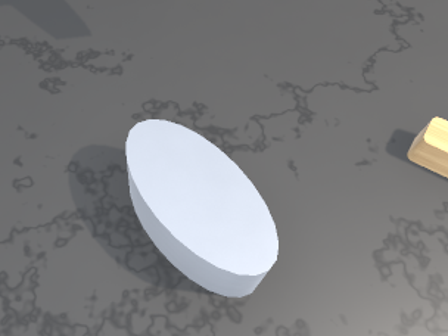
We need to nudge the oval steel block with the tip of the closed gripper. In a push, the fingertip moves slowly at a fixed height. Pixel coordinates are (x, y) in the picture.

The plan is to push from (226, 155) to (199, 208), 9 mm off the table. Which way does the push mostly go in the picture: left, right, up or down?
down

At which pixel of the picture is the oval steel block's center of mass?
(194, 208)

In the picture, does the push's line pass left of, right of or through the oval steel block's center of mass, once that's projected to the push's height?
Through it

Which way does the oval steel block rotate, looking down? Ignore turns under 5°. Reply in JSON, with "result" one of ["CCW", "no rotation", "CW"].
{"result": "no rotation"}
